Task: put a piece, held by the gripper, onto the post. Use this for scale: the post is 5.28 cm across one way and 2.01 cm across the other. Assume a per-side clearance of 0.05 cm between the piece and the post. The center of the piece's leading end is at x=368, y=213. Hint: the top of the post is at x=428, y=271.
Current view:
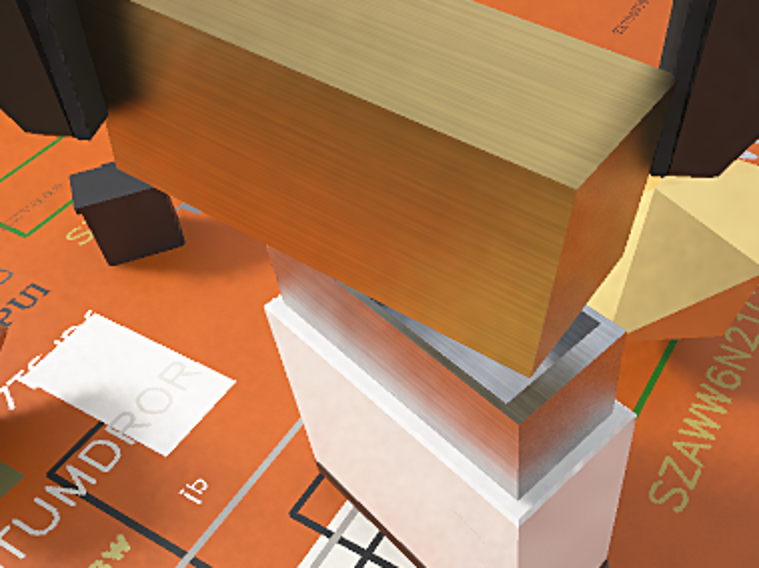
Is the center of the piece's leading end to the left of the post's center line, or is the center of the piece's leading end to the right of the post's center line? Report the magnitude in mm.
Left, 6.6 mm
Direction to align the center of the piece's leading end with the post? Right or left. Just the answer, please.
Right
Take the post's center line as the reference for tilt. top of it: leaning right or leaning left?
right
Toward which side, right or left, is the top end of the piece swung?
right
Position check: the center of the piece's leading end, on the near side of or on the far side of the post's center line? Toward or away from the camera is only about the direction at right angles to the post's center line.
Near side
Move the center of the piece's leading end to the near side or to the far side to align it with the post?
Far side
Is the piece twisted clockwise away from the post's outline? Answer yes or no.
No
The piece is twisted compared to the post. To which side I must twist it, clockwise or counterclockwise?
Clockwise
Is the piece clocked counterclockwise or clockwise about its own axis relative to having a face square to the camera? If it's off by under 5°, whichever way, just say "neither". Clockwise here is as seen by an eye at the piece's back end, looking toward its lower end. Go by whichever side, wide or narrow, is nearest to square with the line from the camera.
Clockwise
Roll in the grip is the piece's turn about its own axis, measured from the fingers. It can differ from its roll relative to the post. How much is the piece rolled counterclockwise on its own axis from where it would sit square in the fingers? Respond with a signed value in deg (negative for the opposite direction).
-27
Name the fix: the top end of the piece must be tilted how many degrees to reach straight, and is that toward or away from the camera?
2 degrees toward the camera
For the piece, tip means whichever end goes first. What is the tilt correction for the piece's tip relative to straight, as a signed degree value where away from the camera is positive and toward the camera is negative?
+2°
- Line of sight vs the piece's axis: 52°
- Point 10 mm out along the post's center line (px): x=422, y=216
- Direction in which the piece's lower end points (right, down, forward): [-0.10, 0.69, 0.72]
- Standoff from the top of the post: 15.3 mm
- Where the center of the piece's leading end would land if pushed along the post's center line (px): x=383, y=300
